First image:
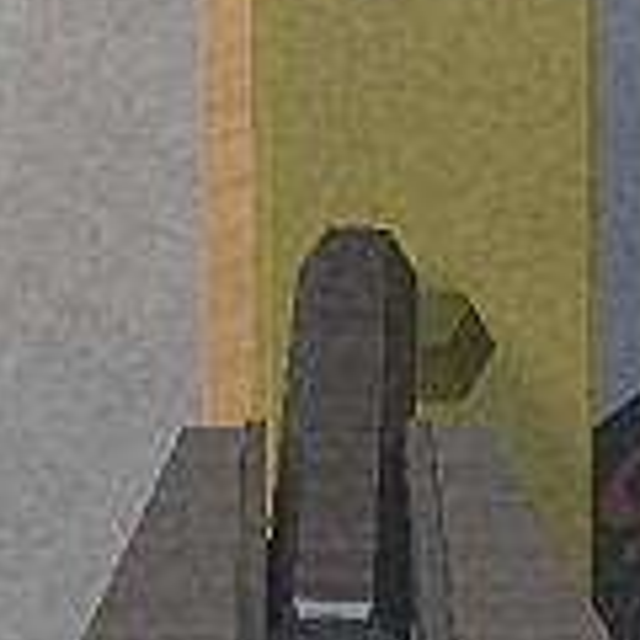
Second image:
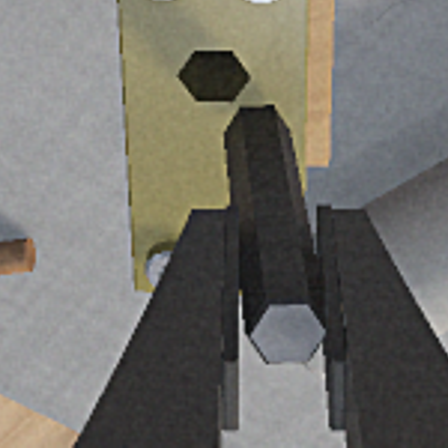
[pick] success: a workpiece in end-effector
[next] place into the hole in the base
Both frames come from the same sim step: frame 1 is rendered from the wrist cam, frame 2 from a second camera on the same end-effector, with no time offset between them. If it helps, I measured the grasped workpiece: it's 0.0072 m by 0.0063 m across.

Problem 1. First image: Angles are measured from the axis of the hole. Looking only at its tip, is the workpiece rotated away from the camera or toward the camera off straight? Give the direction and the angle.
Toward the camera, 11°

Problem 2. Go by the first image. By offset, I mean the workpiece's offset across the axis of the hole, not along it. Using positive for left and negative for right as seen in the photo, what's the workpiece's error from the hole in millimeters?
+3 mm

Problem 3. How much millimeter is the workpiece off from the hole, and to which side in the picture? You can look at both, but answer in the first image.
3 mm to the left

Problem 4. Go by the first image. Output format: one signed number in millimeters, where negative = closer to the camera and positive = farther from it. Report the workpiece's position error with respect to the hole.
-7

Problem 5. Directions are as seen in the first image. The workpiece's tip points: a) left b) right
b

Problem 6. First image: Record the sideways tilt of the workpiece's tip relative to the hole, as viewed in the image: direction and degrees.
Right, 10°

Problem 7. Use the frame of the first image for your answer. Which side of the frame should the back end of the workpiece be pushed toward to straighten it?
Right
